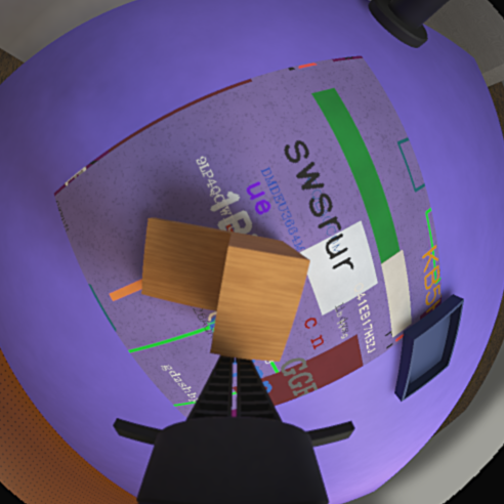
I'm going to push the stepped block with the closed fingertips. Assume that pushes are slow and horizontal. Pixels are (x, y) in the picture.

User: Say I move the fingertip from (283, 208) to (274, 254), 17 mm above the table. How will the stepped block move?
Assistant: It slides, and turns clockwise by about 10° (seen from above).
